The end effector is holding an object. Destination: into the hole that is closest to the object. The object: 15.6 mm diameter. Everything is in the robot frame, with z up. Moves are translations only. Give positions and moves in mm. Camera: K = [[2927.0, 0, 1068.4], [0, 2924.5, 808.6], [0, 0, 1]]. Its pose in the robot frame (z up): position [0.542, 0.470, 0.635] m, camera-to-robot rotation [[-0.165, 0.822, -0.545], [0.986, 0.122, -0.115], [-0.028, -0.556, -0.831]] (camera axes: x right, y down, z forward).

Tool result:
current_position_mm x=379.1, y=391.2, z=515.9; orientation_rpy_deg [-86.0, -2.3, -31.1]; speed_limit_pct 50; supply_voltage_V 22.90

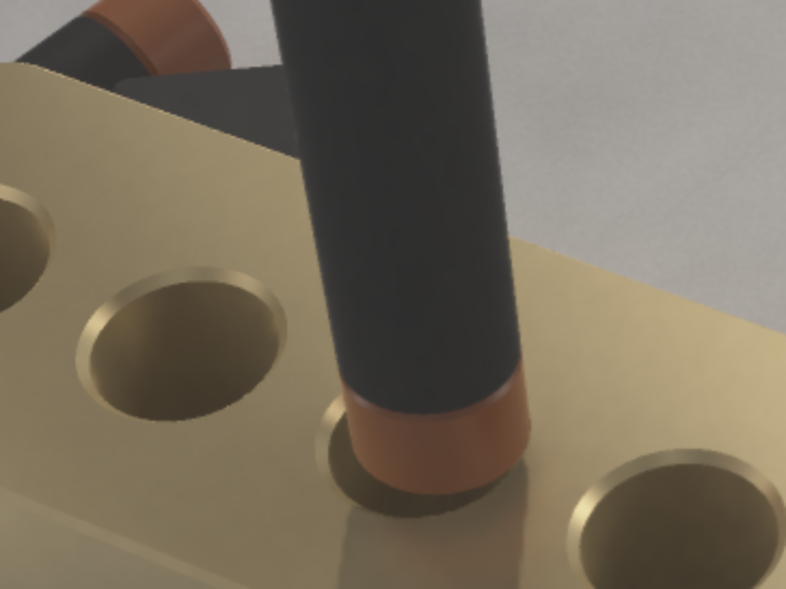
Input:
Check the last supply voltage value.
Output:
22.90 V
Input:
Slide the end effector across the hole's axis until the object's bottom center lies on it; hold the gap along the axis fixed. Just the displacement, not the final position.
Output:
x=-1.7, y=-2.7, z=0.0
